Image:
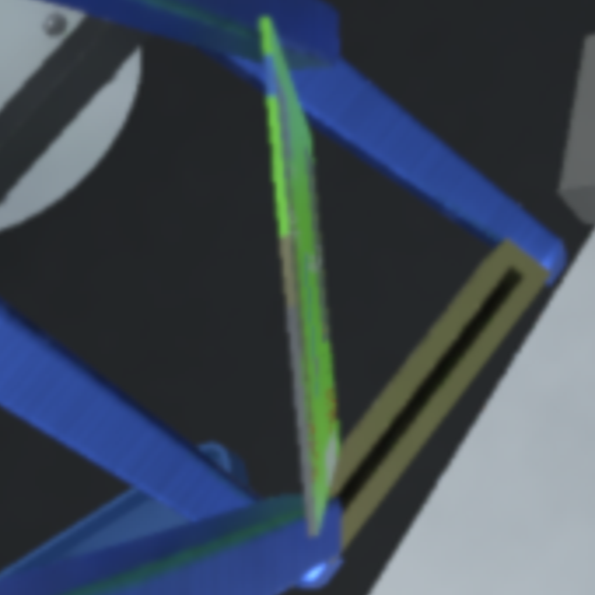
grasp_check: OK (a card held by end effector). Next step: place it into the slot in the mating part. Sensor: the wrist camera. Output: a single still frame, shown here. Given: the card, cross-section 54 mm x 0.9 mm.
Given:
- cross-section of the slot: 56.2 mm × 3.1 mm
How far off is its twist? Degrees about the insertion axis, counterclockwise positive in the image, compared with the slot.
+43
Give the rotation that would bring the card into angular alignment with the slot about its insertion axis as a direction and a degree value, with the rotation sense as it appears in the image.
clockwise 43 deg
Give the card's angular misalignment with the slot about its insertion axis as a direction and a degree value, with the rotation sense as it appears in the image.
anticlockwise 43 deg
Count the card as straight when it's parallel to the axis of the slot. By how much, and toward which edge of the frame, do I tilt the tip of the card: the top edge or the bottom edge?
3° toward the bottom edge
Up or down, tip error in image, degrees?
Up 3°
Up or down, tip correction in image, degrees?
Down 3°
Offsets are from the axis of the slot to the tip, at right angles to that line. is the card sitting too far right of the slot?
no
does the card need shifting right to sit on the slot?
yes
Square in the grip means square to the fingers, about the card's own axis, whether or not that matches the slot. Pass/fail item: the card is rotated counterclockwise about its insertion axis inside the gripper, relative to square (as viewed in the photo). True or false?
True
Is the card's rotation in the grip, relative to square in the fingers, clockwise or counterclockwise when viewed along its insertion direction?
Counterclockwise
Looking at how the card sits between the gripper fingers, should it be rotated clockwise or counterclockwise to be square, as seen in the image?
Clockwise
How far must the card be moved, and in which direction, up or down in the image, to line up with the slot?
17.8 mm down
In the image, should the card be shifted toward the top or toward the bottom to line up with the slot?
Toward the bottom
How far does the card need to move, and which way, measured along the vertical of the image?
17.8 mm toward the bottom
